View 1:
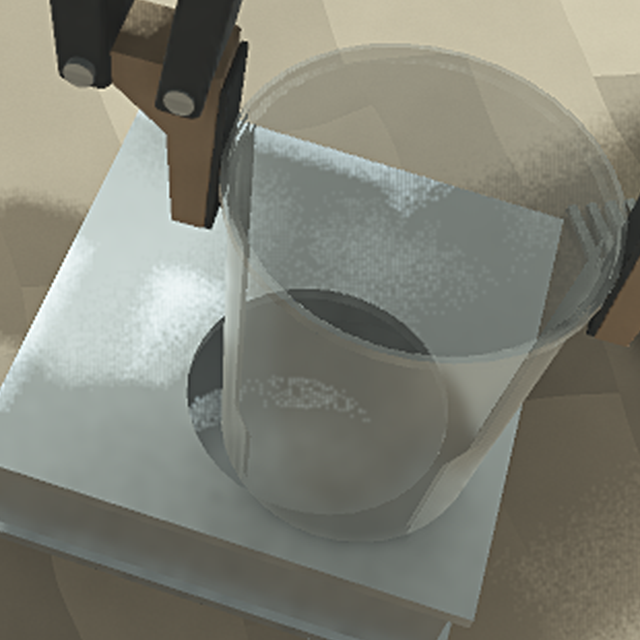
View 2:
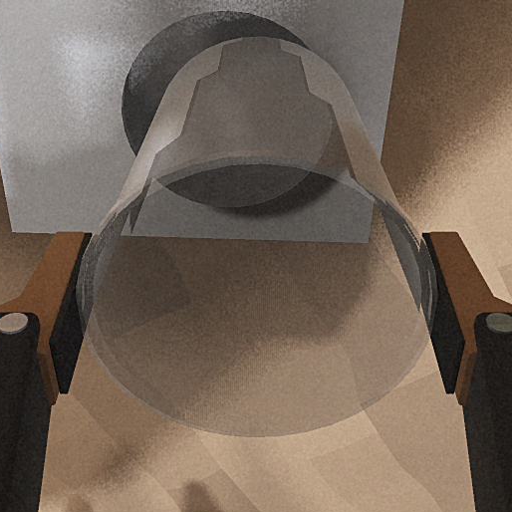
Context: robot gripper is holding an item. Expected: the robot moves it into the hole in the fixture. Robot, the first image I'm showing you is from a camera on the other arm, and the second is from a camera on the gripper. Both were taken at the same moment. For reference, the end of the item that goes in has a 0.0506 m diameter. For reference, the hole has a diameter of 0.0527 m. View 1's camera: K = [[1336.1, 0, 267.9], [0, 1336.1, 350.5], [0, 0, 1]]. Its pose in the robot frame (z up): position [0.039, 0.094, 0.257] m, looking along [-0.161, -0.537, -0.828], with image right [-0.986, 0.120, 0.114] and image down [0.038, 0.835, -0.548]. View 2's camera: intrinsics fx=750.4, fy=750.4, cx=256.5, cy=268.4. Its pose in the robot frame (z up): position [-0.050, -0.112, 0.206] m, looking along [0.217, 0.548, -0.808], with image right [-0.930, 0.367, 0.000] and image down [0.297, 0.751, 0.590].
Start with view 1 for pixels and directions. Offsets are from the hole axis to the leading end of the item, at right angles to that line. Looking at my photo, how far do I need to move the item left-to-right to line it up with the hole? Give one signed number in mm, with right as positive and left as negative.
-7.5 mm

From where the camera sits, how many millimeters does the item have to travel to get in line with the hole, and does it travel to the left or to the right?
7.5 mm, to the left

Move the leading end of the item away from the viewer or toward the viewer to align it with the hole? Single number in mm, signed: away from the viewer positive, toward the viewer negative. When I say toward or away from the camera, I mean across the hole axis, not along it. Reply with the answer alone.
4.7

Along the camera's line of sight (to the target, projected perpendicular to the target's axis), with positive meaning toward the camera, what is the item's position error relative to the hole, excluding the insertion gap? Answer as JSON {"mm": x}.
{"mm": 4.7}
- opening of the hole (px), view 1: x=318, y=395
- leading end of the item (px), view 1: x=349, y=425
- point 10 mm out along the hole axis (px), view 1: x=326, y=368
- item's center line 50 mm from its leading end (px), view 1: x=398, y=274
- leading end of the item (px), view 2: x=257, y=135
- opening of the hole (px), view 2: x=227, y=117
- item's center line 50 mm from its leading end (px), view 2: x=257, y=247
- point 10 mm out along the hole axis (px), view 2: x=226, y=135
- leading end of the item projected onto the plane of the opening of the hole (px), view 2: x=257, y=134
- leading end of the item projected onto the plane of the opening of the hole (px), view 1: x=348, y=425

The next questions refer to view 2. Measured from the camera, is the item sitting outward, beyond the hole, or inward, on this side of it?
Outward

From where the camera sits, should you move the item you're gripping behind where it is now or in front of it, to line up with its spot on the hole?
In front
